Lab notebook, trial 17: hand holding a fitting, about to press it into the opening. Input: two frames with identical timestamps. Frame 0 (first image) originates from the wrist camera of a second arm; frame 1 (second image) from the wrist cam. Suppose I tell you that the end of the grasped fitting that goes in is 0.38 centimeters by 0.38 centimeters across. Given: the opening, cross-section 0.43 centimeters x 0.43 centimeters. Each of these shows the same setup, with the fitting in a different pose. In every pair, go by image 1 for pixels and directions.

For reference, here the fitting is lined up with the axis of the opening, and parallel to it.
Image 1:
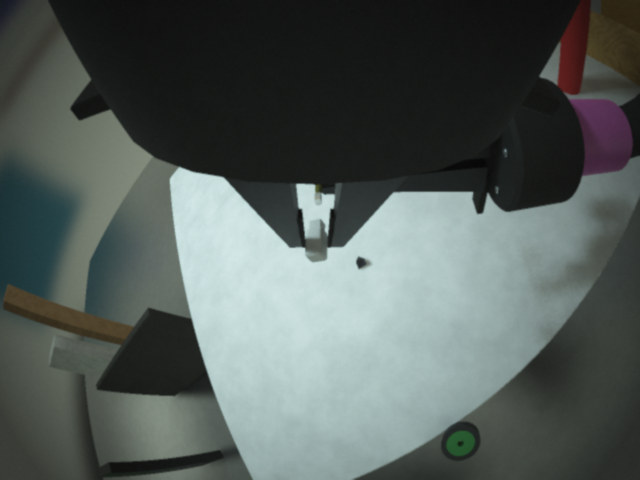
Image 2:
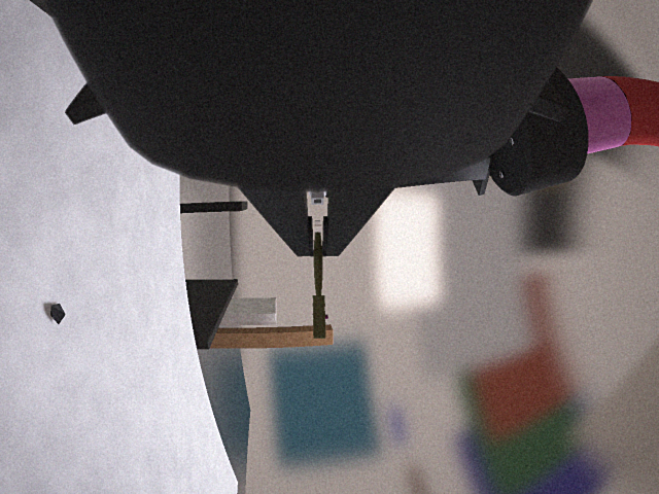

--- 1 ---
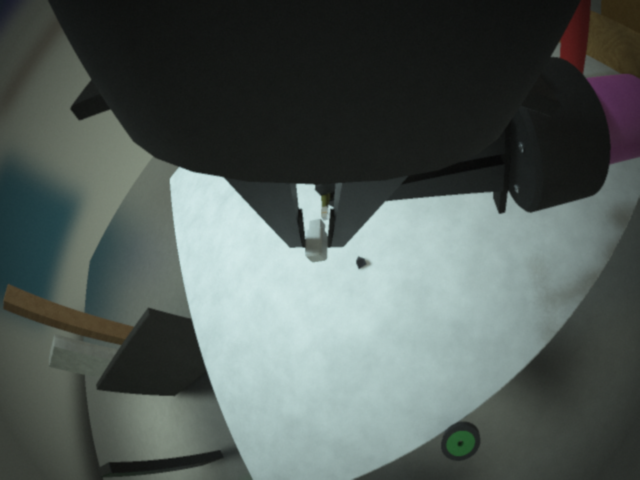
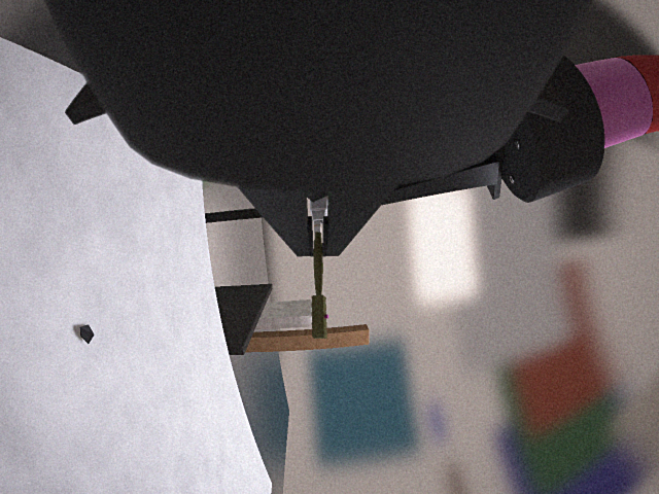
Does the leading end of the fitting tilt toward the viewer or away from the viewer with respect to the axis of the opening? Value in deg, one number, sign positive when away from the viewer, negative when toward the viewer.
0
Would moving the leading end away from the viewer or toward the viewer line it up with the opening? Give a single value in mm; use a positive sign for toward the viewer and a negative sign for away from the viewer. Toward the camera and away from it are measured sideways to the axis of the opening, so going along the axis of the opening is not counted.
-1.6
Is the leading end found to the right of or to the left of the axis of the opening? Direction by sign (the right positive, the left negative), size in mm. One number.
+4.5
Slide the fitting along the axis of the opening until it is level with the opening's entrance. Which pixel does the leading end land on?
(324, 221)

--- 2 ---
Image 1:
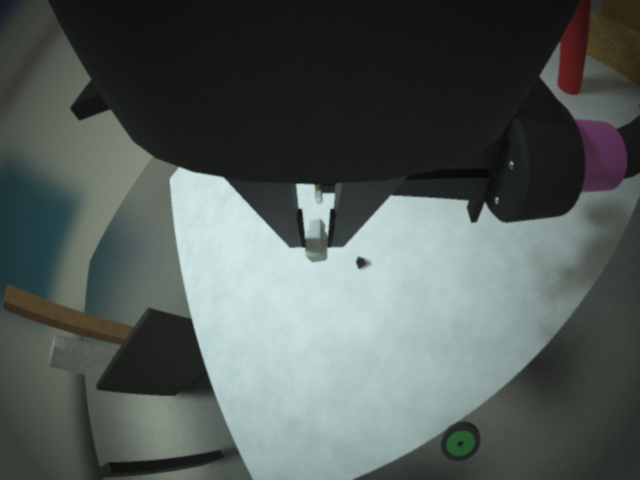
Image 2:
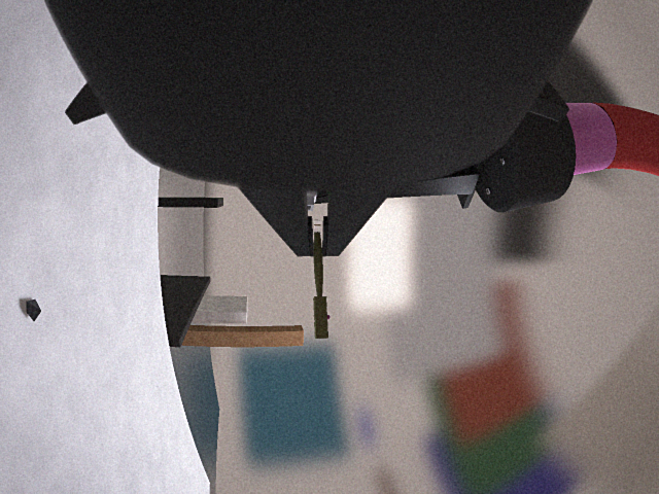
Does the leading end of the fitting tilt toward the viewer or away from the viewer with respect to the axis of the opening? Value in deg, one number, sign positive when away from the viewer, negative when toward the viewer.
0
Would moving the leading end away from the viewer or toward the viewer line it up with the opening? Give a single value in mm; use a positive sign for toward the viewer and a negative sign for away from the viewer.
-6.3
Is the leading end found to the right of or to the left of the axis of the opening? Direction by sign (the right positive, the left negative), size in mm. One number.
+0.5
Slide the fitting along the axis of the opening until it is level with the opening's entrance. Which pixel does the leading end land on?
(318, 217)

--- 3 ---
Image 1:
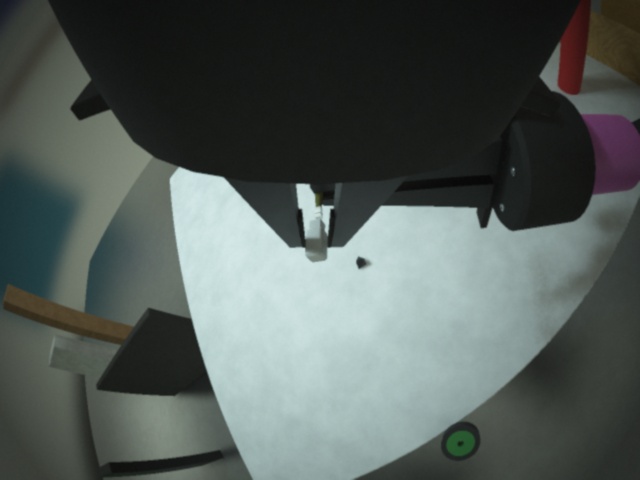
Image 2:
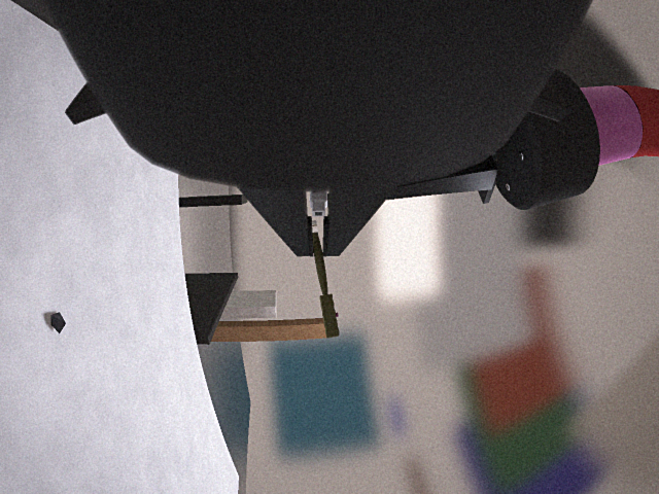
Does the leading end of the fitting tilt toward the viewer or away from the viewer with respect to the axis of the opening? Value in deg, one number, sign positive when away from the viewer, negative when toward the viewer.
+8
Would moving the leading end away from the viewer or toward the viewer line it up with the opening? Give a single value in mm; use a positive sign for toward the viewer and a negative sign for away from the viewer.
+3.5
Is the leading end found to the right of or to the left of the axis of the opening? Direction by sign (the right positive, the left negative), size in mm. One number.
+0.8
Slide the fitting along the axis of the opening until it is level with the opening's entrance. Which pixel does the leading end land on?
(318, 225)
